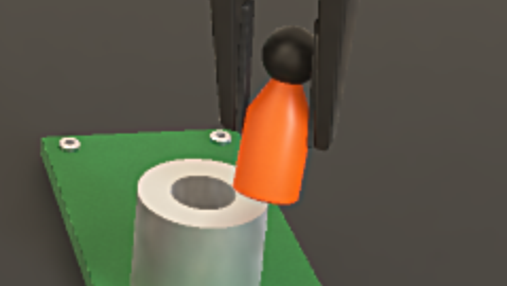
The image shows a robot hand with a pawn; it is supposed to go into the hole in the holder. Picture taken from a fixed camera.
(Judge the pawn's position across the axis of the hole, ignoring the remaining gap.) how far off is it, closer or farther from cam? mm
closer, 6 mm
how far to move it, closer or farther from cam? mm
farther, 6 mm
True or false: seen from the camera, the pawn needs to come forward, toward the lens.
False
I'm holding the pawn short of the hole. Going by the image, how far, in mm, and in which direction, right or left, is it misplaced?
12 mm, right
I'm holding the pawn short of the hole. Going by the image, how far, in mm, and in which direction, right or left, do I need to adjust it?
12 mm, left
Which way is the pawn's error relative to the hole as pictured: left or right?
Right
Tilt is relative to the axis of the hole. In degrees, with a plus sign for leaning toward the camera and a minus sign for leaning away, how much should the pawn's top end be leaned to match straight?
+16°
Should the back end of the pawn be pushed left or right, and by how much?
Left, 5°
